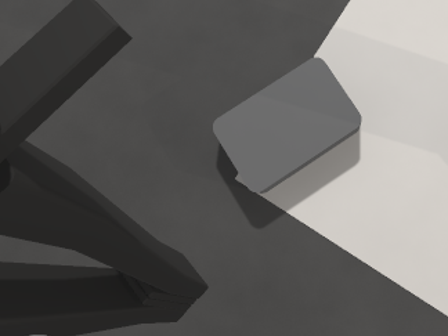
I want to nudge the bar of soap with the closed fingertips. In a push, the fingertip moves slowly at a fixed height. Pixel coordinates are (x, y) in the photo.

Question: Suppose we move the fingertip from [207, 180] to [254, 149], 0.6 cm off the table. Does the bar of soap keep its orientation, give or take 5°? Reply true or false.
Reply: true
